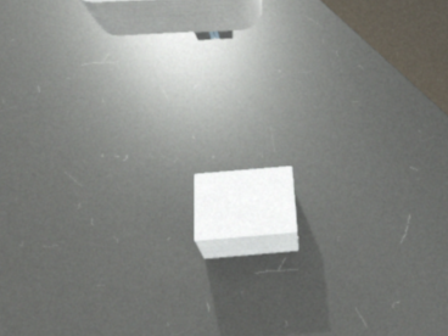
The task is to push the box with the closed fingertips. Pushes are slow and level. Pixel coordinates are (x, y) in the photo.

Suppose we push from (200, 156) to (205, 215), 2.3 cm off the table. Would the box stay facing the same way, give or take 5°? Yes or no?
No
